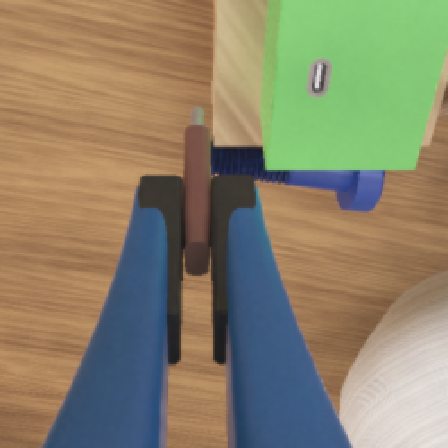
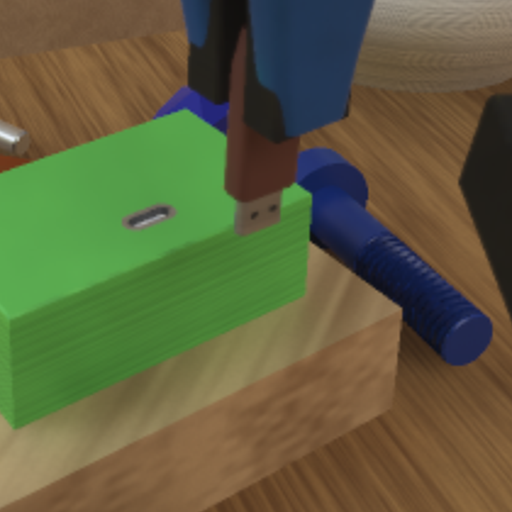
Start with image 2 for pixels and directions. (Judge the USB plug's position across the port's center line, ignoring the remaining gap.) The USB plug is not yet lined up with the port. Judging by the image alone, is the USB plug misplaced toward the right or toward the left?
Toward the right
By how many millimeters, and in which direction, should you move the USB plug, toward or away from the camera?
20.4 mm away from the camera
